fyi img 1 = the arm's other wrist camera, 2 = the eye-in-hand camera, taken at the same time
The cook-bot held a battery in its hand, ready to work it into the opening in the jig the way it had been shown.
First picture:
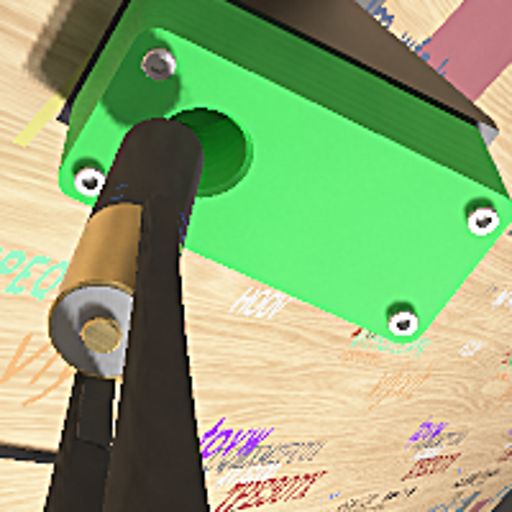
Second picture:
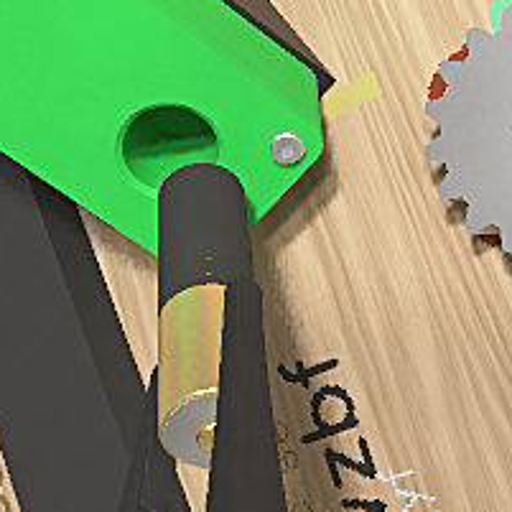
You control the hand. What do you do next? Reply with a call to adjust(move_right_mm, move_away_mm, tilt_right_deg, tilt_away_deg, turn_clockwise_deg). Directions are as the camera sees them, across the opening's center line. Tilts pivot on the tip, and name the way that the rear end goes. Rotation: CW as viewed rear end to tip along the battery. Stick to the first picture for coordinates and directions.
adjust(6.5, 3.2, 7, 5, 0)
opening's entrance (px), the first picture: [199, 152]
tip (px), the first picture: [161, 156]
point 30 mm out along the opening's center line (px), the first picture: [199, 257]
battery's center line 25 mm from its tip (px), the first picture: [136, 231]
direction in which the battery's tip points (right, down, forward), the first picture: [0.11, -0.32, 0.94]
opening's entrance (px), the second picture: [170, 152]
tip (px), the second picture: [201, 197]
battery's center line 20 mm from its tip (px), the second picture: [206, 276]
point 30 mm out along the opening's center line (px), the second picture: [152, 248]
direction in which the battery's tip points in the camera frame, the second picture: [-0.10, -0.51, 0.85]
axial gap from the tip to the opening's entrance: 7.0 mm
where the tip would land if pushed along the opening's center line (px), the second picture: [203, 176]
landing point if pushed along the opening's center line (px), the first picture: [163, 135]
